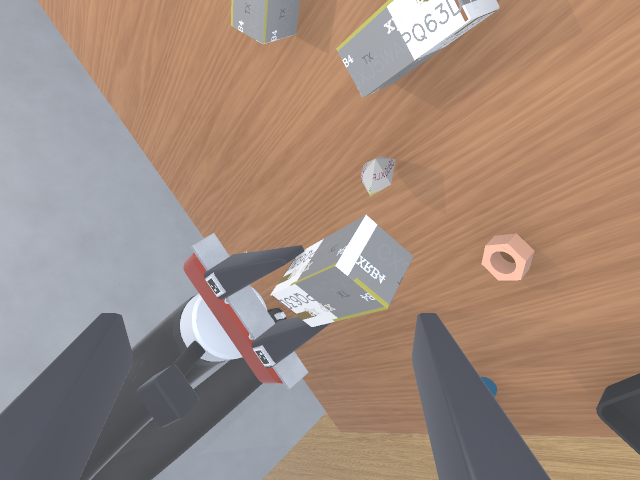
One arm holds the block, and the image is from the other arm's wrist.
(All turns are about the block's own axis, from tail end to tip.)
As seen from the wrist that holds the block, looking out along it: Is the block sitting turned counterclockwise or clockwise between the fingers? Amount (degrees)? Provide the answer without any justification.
19° clockwise
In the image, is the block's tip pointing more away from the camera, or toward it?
toward
